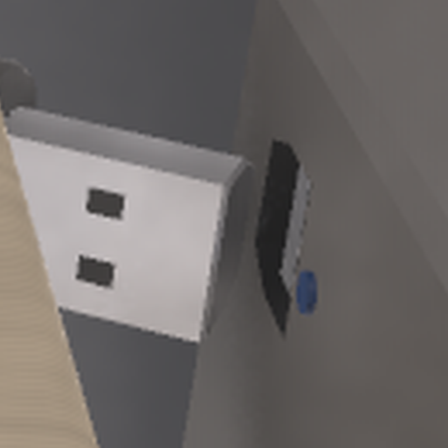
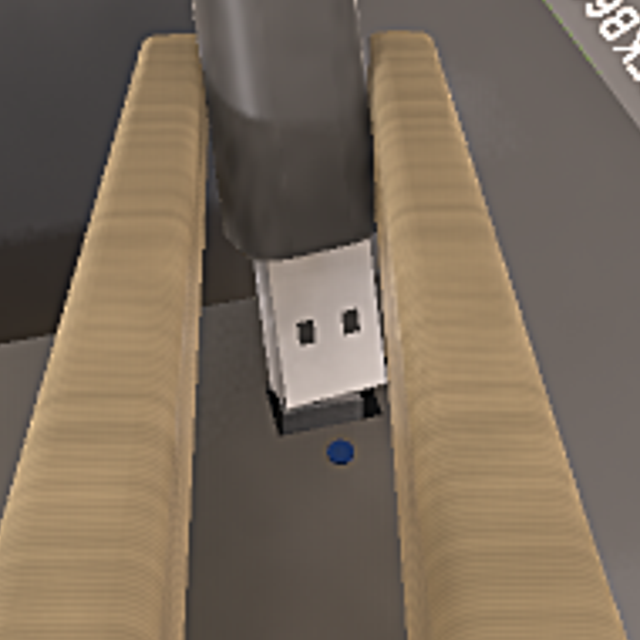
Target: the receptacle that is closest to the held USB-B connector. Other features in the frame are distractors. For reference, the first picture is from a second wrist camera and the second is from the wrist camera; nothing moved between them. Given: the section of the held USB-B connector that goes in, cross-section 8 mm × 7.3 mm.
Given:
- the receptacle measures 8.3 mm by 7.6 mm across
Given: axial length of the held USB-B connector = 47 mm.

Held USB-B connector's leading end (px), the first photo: (232, 240)
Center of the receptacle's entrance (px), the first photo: (279, 226)
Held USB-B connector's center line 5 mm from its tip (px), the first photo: (134, 216)
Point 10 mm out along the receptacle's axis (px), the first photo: (80, 213)
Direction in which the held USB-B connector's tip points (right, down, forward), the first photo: [0.93, 0.18, -0.31]
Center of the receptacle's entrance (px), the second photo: (319, 388)
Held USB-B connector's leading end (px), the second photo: (323, 380)
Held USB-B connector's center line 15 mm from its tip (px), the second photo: (298, 195)
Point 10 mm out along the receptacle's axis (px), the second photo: (319, 297)
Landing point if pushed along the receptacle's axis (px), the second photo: (323, 404)
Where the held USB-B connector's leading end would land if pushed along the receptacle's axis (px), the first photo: (286, 244)
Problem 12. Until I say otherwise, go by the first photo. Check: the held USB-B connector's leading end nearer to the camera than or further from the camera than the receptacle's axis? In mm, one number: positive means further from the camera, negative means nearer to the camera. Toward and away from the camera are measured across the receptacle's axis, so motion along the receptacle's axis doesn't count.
-1
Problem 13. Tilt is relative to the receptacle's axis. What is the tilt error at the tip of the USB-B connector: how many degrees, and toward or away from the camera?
23° toward the camera
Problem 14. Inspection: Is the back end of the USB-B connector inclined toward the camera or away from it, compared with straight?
The back end is inclined 23° away from the camera.
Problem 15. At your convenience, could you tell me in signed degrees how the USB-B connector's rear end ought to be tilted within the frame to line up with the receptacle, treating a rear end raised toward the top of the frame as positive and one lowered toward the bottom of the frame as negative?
-10°
